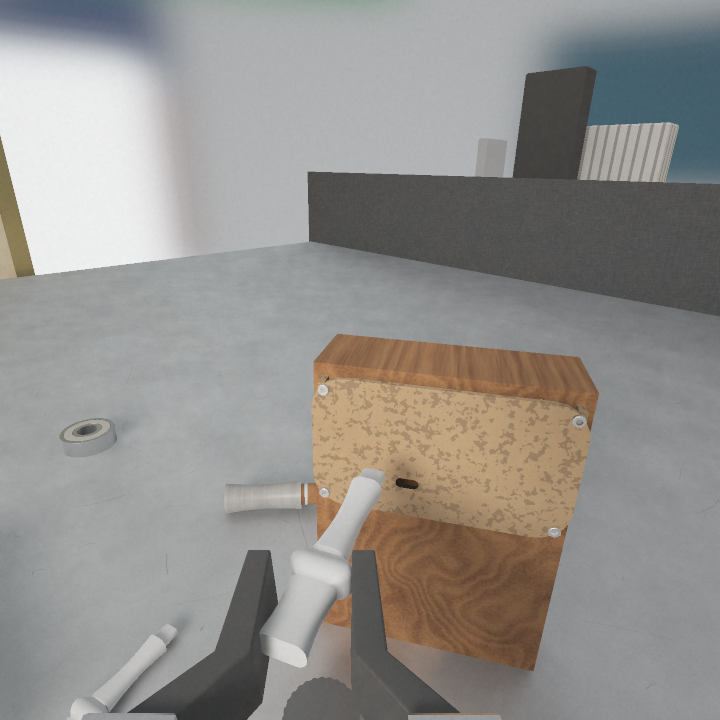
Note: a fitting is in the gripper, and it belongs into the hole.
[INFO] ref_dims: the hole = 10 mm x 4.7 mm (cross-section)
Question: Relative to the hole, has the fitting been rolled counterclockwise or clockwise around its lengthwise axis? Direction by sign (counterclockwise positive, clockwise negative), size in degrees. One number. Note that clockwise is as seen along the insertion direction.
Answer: 0
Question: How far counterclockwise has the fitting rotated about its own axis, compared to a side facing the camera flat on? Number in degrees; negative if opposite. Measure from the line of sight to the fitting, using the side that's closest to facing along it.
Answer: +21
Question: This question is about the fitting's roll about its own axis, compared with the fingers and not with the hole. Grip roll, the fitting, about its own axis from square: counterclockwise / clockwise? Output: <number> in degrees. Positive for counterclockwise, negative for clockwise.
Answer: -1
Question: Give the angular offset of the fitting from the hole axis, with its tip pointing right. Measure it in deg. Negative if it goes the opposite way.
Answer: +6
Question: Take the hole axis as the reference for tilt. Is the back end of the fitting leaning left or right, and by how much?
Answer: Left, 6°
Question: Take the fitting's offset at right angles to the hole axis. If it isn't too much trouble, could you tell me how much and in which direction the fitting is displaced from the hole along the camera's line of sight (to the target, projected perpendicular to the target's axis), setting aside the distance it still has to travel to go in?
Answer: 20.2 mm toward the camera
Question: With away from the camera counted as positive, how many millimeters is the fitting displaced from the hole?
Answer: -20.2 mm
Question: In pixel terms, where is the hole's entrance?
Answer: (406, 483)
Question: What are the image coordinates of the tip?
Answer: (374, 473)
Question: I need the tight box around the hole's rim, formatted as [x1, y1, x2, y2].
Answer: [395, 478, 418, 489]
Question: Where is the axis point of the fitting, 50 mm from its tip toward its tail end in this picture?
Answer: (316, 581)
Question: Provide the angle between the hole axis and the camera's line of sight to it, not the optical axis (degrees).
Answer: 38°
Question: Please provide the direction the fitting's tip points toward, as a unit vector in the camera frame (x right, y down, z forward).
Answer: [0.34, -0.35, 0.87]
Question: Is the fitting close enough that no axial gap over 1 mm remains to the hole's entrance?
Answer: No
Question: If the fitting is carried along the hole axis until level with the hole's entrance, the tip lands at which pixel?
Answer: (387, 435)
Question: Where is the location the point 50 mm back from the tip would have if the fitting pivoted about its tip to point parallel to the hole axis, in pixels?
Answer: (336, 586)
